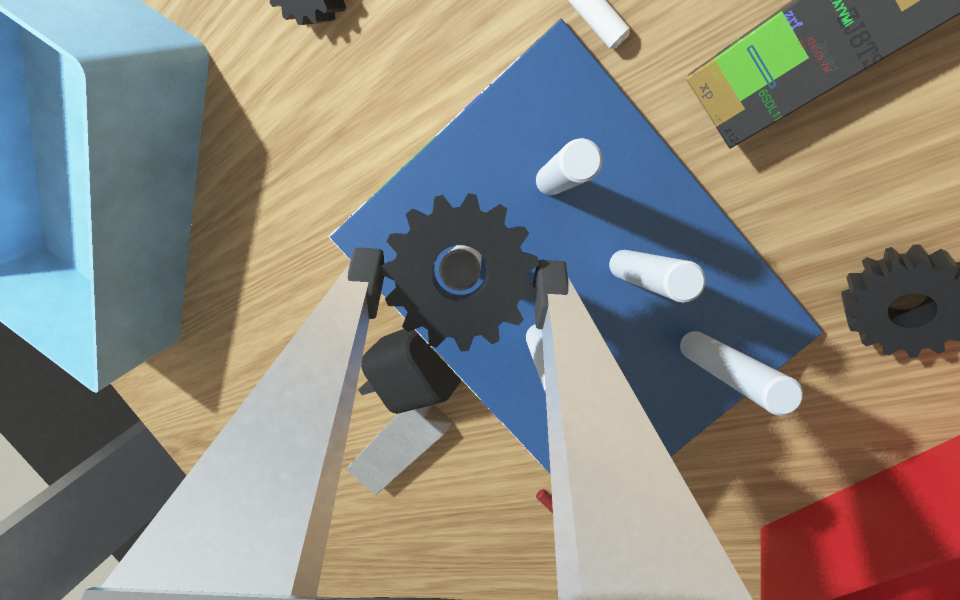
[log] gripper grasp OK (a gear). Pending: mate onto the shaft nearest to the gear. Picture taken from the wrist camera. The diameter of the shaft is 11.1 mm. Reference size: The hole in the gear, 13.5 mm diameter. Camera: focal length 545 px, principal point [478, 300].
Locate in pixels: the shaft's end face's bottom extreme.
[459, 288]

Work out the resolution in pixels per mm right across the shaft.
3.8

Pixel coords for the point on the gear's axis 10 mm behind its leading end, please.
[460, 272]

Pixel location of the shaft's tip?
[459, 270]

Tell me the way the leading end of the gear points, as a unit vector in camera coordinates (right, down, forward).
[-0.03, -0.14, 0.99]

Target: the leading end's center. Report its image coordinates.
[460, 269]

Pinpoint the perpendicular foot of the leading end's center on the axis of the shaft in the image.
[459, 270]

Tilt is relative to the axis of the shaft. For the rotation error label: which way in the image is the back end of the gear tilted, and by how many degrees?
Right, 2.1°

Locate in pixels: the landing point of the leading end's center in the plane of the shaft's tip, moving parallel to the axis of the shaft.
[460, 268]

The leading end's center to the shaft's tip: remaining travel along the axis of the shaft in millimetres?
Unclear when looking along the axis: probably 0 to 11 mm. A side view would help.
